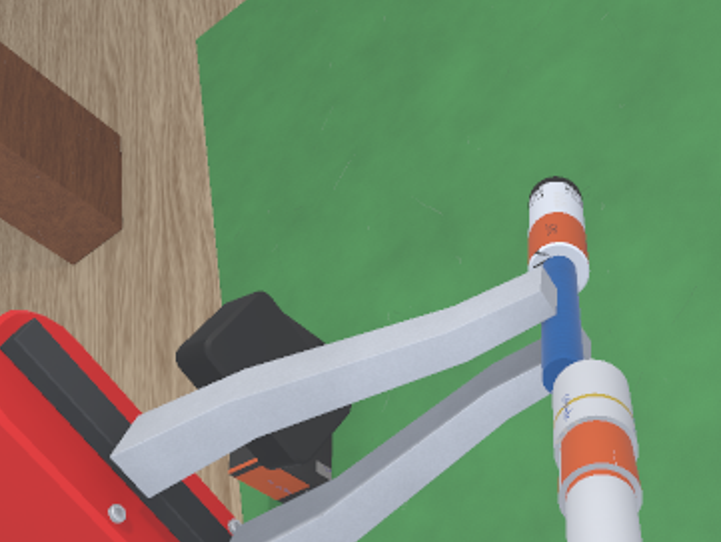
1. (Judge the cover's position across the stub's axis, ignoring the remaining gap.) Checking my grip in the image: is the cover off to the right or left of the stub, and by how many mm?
Right, 6 mm

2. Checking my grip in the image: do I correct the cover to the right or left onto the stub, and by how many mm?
Left, 6 mm

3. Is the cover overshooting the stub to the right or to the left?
right

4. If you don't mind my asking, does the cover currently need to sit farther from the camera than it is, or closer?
farther

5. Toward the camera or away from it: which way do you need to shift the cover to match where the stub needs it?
Away

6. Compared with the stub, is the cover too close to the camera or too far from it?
Too close
